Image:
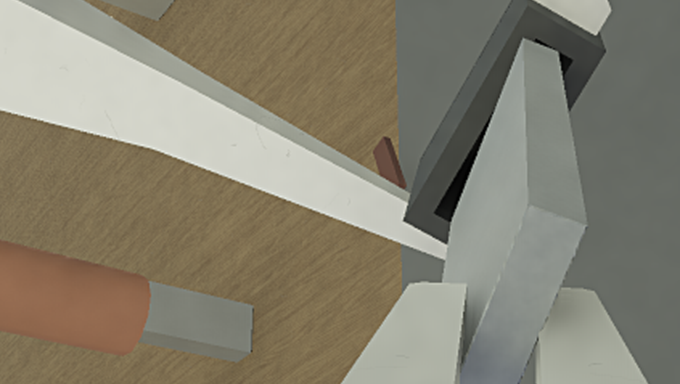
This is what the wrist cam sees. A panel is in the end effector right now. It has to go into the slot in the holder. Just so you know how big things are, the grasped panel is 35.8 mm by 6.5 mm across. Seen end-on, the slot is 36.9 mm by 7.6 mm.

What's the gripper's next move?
Turn the panel 9 degrees clockwise, as seen from its rear end. Then slide it straight in.

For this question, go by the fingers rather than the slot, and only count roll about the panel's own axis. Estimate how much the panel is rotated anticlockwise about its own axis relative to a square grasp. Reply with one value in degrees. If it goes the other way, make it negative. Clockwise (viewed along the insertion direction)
-19

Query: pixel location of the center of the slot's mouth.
[501, 138]

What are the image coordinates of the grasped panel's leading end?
[503, 138]

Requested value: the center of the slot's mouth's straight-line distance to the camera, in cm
21.6 cm

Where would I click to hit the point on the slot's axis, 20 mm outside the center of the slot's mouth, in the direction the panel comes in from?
[499, 170]

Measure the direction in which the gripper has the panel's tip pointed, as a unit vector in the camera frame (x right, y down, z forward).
[0.02, -0.35, 0.94]

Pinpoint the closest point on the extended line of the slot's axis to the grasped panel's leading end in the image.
[501, 139]

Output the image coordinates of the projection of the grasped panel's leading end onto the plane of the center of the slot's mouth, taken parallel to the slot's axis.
[503, 137]

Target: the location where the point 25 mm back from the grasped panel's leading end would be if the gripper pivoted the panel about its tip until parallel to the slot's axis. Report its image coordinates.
[501, 179]

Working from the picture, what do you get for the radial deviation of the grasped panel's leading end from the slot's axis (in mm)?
0 mm
